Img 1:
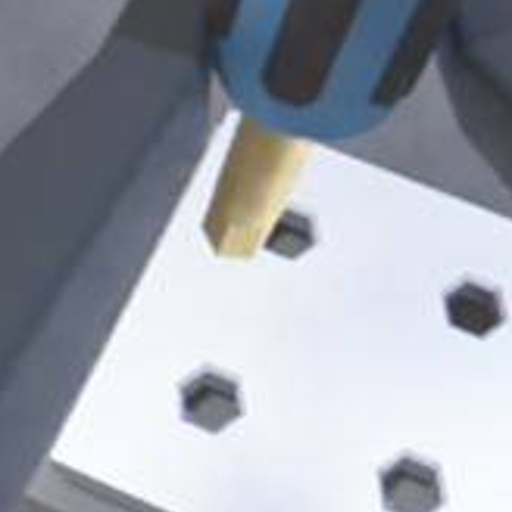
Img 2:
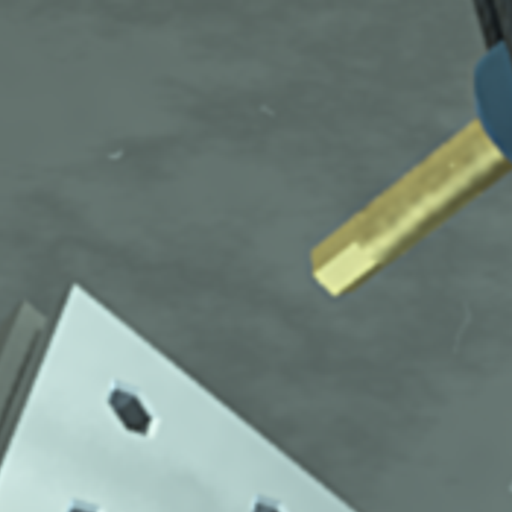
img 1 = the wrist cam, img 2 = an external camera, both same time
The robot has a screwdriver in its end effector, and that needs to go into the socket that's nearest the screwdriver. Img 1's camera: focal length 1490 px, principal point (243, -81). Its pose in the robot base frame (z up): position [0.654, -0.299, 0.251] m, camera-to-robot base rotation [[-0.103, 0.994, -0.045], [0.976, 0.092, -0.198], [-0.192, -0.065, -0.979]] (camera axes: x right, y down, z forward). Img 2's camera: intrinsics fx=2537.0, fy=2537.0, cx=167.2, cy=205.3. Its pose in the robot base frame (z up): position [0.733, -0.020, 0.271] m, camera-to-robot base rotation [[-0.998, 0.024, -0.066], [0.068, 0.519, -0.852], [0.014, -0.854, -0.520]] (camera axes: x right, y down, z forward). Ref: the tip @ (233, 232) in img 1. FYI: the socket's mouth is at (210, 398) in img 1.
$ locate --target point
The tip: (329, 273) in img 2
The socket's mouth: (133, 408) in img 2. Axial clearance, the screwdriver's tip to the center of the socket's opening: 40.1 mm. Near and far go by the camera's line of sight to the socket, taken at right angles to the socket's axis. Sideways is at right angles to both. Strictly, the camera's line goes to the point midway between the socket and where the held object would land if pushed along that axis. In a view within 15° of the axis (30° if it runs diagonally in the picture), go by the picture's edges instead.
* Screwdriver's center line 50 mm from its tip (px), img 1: (325, 12)
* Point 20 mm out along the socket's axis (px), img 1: (218, 338)
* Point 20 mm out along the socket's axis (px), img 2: (216, 335)
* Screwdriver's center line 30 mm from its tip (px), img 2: (467, 165)
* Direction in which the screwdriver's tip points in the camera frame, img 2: [-0.61, 0.52, 0.60]
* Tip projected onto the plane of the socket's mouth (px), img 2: (158, 422)
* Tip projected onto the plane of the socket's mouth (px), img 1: (215, 365)
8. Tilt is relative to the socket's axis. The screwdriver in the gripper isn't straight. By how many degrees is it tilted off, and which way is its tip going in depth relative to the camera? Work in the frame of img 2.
7°, tip away from the camera
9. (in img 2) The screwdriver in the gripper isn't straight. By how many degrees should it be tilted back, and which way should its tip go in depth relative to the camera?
7°, tip toward the camera
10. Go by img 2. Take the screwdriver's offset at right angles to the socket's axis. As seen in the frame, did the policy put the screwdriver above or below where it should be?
Below
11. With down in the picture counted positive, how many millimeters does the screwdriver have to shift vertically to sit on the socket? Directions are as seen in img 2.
-4.1 mm
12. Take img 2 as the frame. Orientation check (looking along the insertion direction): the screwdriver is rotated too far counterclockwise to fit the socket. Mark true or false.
True
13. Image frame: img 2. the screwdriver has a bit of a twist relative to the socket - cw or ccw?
ccw
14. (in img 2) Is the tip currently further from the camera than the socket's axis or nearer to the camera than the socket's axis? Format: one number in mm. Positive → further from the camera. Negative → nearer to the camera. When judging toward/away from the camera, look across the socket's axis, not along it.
+2.7
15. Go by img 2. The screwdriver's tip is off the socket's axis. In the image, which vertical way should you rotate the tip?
Down
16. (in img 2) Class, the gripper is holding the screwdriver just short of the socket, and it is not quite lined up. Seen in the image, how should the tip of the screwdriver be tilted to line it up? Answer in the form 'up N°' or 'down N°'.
down 2°
